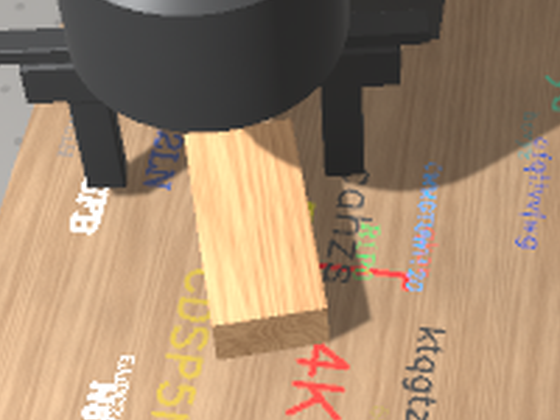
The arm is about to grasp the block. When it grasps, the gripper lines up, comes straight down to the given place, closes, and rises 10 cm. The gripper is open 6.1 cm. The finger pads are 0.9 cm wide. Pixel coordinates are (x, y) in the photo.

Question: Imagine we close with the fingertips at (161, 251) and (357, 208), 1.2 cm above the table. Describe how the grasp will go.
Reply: It's held firmly, and lifts cleanly.
